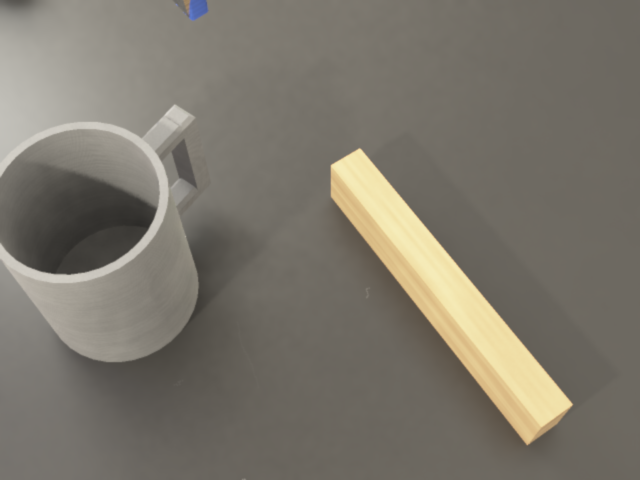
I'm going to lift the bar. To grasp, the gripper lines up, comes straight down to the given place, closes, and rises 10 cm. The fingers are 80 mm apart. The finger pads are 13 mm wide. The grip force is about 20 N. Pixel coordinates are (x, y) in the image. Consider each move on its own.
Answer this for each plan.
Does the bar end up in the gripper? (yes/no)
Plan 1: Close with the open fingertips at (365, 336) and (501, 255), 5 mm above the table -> yes
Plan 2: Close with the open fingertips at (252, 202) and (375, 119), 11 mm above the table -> no
